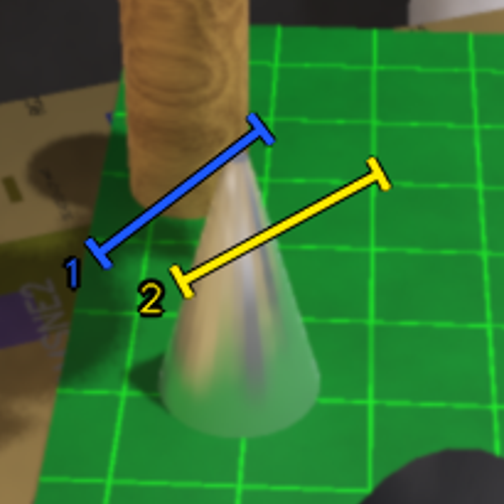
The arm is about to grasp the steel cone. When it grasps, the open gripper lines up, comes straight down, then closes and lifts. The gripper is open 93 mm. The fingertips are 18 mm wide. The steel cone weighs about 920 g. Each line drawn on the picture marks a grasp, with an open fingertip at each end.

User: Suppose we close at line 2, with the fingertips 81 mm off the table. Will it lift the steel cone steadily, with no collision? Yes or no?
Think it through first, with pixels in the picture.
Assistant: Open fingertips: [181, 281] and [378, 173]
Way in: clear.
The fingers overlap it by 7 mm from their tips.
They only catch its edge, so the first finger pushes it aside.
Answer: No
